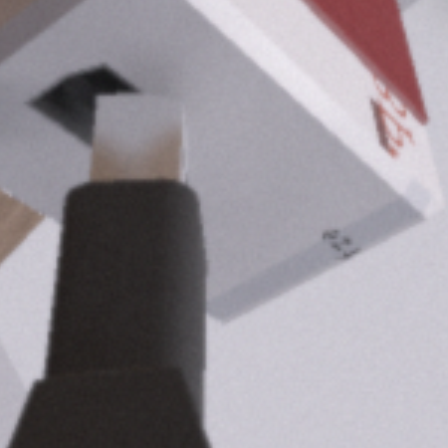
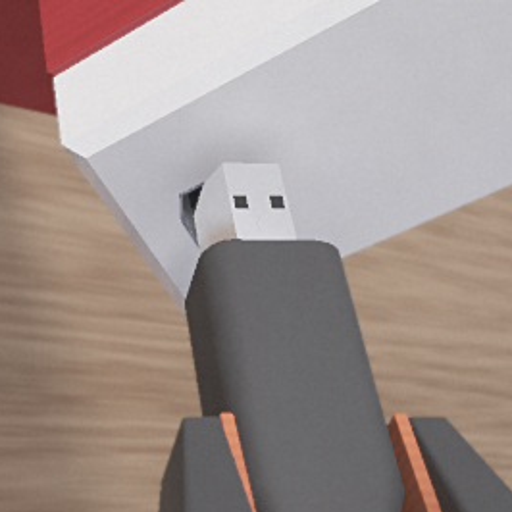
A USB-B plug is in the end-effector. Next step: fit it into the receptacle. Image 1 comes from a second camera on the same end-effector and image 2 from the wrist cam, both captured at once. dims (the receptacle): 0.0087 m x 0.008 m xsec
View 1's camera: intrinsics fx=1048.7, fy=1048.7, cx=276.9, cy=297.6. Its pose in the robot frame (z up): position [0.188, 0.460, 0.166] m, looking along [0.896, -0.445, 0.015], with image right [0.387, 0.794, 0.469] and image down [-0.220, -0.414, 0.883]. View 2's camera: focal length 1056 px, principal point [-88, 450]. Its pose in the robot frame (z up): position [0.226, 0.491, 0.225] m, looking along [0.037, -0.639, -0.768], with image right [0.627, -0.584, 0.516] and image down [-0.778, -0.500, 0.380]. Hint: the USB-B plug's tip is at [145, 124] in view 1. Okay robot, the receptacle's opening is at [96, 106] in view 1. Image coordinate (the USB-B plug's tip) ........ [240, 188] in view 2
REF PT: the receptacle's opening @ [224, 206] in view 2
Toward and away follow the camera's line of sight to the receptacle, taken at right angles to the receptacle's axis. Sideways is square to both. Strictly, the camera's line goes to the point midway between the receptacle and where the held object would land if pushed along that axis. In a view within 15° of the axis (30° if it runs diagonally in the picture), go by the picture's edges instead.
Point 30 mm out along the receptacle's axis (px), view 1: [100, 391]
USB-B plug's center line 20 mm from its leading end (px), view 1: [133, 306]
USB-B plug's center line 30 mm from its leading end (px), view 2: [291, 430]
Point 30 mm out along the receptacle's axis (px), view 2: [279, 422]
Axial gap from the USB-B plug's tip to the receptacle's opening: 3 mm
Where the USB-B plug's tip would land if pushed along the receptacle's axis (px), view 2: [235, 172]
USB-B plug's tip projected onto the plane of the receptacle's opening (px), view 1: [144, 104]
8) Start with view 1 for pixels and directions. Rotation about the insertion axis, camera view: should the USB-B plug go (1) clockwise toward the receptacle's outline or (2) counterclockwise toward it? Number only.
2
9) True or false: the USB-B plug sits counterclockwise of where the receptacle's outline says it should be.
False.
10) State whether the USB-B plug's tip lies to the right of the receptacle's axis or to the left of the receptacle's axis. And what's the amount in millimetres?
Right, 4 mm
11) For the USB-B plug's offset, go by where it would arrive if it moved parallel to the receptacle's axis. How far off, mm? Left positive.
-4 mm
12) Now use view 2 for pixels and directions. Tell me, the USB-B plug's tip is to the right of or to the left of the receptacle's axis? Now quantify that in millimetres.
Right, 2 mm
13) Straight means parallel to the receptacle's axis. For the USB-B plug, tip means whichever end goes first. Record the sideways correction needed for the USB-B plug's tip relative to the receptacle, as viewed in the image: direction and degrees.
Left, 2°
